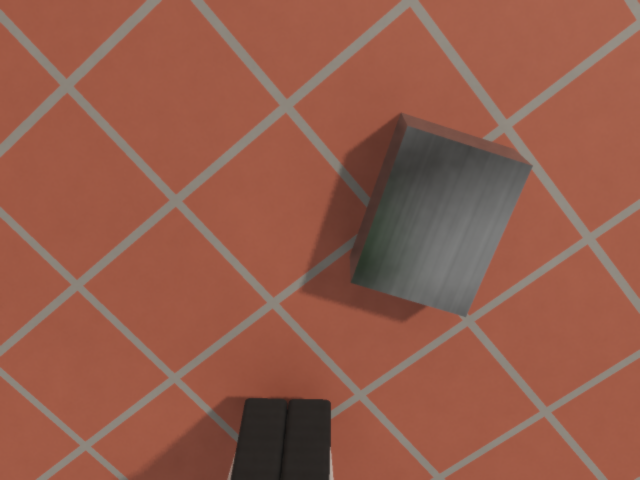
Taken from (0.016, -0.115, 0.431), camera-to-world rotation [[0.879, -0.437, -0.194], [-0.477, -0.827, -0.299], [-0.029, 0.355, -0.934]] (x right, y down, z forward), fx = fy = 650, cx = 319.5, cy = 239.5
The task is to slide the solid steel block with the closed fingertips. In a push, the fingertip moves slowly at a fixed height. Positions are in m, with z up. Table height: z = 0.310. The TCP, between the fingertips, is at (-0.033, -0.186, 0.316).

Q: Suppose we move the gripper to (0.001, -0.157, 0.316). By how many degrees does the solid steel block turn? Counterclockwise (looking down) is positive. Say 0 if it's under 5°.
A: -15
